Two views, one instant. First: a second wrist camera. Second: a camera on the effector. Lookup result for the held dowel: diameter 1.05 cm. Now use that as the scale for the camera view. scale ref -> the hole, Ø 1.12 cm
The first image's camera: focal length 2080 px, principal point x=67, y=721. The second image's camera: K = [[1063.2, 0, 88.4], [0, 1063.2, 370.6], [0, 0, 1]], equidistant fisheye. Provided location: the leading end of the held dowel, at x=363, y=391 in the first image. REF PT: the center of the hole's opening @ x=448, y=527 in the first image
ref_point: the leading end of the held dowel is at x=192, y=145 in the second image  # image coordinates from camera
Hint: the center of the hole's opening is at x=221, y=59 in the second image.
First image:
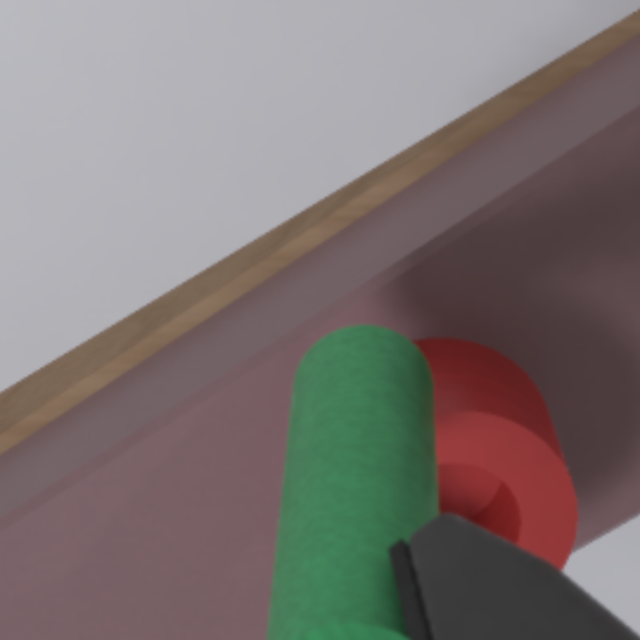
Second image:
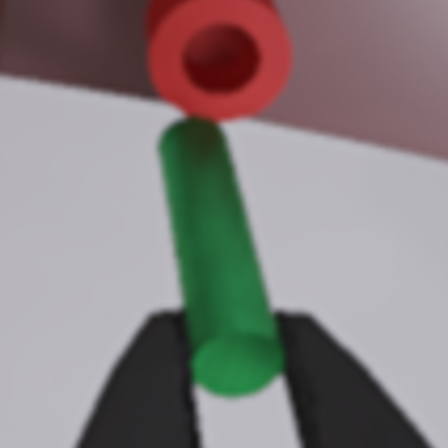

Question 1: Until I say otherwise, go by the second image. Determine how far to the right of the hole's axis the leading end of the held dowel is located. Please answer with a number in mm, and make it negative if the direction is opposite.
-6.6
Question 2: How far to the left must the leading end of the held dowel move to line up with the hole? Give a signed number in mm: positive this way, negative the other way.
-6.6
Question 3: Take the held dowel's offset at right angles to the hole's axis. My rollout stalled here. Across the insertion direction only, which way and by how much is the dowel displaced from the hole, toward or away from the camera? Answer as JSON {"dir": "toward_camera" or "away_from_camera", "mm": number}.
{"dir": "away_from_camera", "mm": 12.2}
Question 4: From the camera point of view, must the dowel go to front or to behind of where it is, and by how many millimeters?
To front, 12.2 mm
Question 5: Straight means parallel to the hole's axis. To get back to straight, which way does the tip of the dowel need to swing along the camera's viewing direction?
Away from the camera
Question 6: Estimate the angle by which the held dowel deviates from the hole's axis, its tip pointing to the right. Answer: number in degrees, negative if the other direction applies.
-1
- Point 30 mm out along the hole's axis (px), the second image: x=249, y=163
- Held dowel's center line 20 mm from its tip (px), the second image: x=210, y=228
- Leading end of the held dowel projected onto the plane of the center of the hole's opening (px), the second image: x=192, y=144
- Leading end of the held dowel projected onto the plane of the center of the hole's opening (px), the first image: x=362, y=388
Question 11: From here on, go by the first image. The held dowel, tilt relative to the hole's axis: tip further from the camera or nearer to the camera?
Further
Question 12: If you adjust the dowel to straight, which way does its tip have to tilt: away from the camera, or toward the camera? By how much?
Toward the camera, 2 degrees
